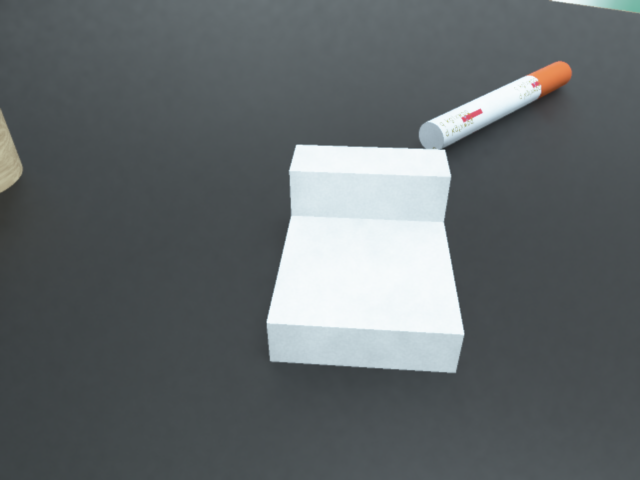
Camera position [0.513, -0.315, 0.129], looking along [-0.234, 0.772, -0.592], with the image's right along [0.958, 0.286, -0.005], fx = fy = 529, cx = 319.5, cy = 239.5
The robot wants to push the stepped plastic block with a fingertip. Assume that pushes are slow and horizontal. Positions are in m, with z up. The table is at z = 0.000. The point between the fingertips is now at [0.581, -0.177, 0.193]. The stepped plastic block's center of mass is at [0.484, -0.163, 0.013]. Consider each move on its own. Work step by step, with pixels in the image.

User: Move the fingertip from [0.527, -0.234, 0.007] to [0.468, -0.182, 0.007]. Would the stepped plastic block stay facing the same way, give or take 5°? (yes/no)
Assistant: Center of mass: [365, 245]
Path: [470, 457] to [307, 282]
Looking along the push, its line passes 0.025 m left of the center of mass.
Pushing on the left turns it clockwise.
Answer: no

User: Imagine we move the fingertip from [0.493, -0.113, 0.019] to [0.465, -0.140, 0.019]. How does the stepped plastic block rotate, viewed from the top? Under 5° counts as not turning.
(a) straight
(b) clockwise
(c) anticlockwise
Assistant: Center of mass: [365, 245]
Path: [413, 171] to [333, 193]
Looking along the push, its line passes 0.029 m right of the center of mass.
Pushing on the right turns it counterclockwise.
Answer: c

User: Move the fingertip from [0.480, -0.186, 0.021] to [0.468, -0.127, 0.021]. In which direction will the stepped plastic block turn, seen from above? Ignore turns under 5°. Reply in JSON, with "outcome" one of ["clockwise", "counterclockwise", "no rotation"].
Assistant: Center of mass: [365, 245]
Path: [339, 264] to [347, 174]
Looking along the push, its line passes 0.009 m left of the center of mass.
Pushing on the left turns it clockwise.
Answer: {"outcome": "clockwise"}

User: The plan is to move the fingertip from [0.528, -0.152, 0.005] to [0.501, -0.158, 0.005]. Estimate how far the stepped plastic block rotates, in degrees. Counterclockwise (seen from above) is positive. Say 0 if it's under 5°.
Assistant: Center of mass: [365, 245]
Path: [488, 265] to [412, 262]
Looking along the push, its line passes 0.001 m right of the center of mass.
That leaves almost no lever to turn it.
Answer: 0

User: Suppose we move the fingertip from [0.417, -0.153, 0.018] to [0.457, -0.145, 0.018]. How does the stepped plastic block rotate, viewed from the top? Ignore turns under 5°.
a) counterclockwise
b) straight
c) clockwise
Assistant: Center of mass: [365, 245]
Path: [208, 193] to [308, 197]
Looking along the push, its line passes 0.023 m left of the center of mass.
Pushing on the left turns it clockwise.
Answer: c

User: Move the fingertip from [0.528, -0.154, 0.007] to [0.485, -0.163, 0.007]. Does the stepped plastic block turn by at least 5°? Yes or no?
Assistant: Center of mass: [365, 245]
Path: [488, 264] to [367, 258]
Looking along the push, its line passes 0.001 m left of the center of mass.
That leaves almost no lever to turn it.
Answer: No

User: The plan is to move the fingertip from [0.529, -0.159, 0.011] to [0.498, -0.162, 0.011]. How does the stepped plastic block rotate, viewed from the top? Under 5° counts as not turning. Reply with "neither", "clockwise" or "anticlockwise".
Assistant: Center of mass: [365, 245]
Path: [493, 264] to [405, 254]
The line of the push goes through the center of mass.
That leaves almost no lever to turn it.
Answer: neither
